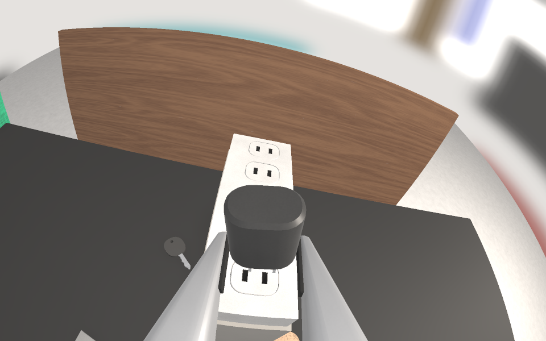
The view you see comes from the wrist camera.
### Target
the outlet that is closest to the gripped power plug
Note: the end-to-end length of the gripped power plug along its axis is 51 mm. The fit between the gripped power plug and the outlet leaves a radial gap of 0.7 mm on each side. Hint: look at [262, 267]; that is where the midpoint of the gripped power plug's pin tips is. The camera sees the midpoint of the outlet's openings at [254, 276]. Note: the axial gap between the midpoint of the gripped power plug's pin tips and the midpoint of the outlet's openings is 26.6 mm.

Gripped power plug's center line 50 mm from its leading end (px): [265, 204]
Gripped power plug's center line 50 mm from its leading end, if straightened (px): [287, 211]
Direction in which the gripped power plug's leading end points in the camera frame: [-0.06, 0.77, 0.63]
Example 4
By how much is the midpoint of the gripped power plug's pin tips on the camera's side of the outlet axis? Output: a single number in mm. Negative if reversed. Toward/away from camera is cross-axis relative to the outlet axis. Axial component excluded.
5
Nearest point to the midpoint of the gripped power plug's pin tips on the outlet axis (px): [262, 258]
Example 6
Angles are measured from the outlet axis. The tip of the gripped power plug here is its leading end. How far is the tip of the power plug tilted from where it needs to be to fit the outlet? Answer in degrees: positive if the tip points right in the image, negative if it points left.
+10°
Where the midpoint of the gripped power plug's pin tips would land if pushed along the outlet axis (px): [254, 284]
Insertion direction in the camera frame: [-0.22, 0.72, 0.65]
